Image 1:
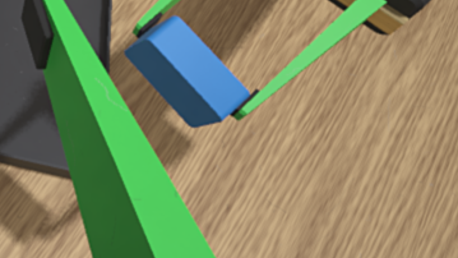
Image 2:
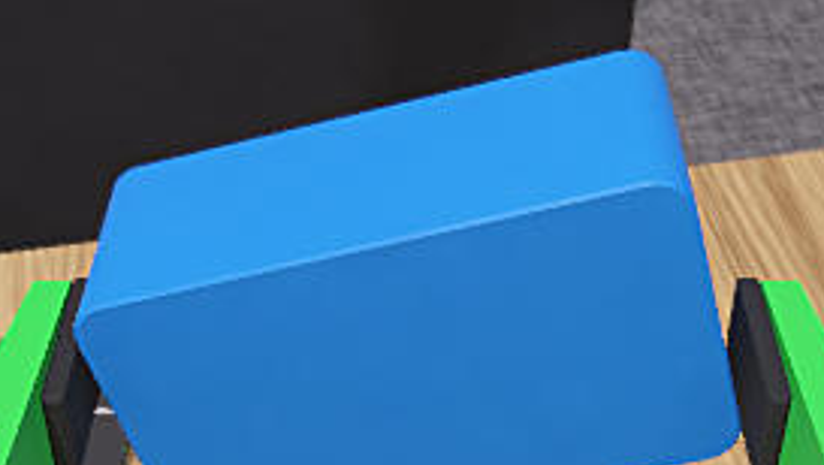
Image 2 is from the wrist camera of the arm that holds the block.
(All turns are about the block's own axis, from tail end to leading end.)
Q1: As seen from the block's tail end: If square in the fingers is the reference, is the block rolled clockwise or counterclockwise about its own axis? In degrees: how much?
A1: counterclockwise, 15.6°

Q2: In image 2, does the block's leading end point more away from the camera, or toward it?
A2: away
